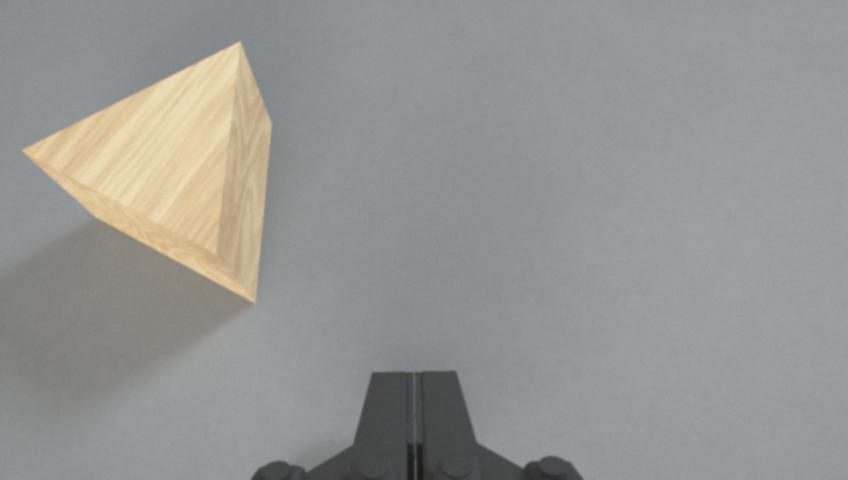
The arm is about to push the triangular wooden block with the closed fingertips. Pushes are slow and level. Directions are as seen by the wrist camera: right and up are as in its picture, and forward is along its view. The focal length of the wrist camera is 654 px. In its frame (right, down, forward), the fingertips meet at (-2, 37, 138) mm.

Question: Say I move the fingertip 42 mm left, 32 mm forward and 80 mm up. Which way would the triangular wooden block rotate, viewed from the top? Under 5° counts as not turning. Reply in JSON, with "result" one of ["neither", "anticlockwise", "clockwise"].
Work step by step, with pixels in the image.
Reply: The push goes from (414, 416) to (255, 74).
In the image, it goes mostly up.
The center of mass is at (186, 181). Projected to the push's height, it's at (199, 198).
The push's line passes right of the center of mass.
Pushing up, right of the center of mass, turns it counterclockwise.
Answer: {"result": "anticlockwise"}

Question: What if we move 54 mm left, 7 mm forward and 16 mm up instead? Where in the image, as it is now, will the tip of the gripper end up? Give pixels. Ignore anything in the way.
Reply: (170, 333)
